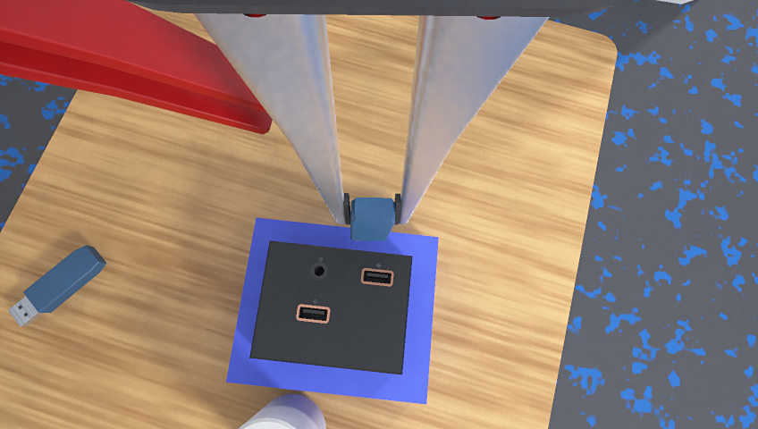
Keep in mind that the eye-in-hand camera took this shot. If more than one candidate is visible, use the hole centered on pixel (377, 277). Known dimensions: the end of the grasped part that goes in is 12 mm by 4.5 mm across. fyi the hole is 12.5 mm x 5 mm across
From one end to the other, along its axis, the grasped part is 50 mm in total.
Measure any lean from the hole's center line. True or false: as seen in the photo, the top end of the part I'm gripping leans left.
False

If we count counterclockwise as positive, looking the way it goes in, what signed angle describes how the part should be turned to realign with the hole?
-6°

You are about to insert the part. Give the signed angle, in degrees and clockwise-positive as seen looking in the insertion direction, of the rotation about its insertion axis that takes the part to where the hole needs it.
+6°

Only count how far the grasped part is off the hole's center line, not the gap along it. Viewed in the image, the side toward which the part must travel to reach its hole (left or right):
Right

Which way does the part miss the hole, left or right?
left

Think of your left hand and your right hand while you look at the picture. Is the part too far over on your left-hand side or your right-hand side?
It's too far over on the left-hand side.

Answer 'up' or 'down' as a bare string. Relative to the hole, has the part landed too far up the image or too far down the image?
up
